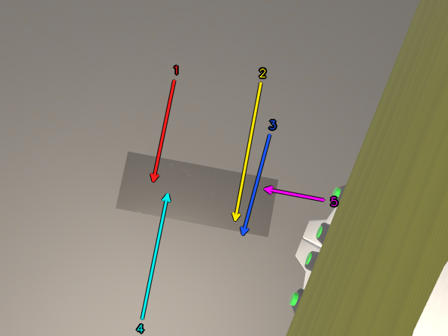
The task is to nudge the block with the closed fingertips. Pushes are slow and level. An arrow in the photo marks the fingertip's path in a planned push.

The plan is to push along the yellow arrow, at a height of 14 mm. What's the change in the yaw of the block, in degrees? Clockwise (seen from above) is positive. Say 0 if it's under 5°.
46
